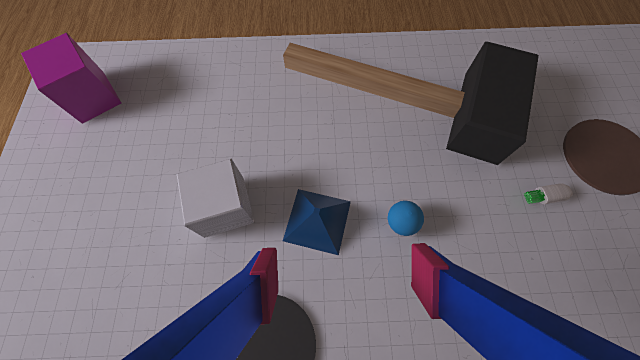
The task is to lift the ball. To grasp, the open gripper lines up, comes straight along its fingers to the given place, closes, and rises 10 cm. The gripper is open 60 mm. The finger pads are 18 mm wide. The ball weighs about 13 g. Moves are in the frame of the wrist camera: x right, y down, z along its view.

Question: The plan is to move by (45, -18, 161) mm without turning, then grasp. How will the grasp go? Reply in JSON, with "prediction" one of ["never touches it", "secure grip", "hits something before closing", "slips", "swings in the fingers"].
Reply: {"prediction": "hits something before closing"}
